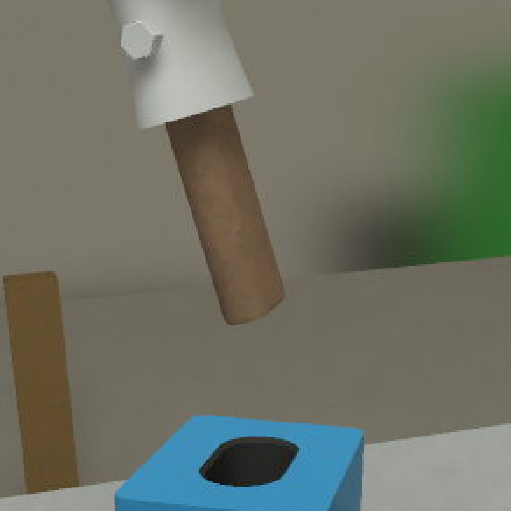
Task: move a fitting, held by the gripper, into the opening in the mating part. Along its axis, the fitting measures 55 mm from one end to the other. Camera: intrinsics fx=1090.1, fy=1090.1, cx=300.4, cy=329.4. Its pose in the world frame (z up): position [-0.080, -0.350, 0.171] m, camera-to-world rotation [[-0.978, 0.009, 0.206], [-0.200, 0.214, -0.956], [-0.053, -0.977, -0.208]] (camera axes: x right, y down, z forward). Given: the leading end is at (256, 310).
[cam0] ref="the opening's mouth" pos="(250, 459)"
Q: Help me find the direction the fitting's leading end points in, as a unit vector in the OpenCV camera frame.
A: [0.27, 0.93, 0.23]
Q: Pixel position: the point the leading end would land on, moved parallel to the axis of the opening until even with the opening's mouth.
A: (255, 369)
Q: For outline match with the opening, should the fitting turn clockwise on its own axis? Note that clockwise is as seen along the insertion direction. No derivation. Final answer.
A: No
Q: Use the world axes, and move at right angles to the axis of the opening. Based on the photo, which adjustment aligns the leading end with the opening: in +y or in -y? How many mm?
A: 25 mm +y
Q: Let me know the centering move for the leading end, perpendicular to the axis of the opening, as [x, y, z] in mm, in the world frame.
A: [-5.8, 25.2, -0.4]
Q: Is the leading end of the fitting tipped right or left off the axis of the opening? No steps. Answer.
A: Right
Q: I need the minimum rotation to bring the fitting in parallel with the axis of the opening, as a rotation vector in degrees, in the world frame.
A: [5, -16, 0]
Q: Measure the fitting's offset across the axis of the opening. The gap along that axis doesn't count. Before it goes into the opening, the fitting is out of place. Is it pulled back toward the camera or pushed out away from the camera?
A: Pushed out
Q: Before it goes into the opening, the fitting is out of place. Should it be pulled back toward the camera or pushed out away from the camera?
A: Pulled back
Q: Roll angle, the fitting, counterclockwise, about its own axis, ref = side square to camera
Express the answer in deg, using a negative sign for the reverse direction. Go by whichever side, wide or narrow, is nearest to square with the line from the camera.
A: -22.6
